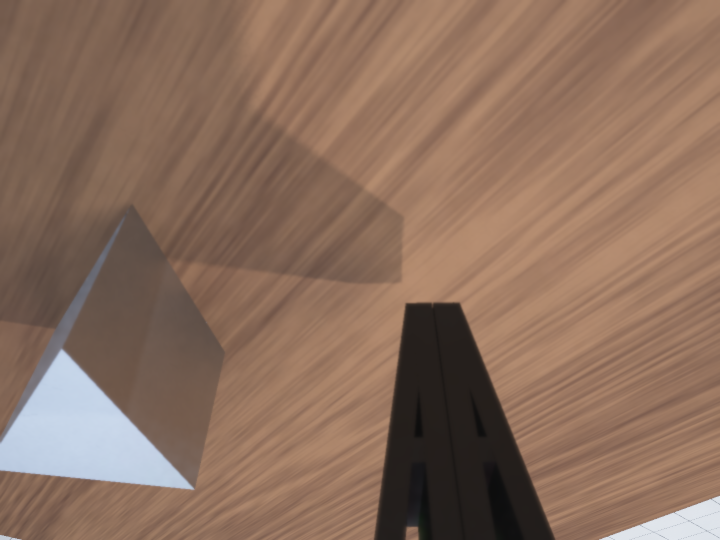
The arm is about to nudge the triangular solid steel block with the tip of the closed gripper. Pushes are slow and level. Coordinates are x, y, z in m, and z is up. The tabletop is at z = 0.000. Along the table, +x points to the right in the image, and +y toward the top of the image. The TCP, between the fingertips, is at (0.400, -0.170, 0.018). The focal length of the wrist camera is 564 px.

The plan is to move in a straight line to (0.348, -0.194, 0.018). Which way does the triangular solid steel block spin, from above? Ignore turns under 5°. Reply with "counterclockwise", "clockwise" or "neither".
clockwise
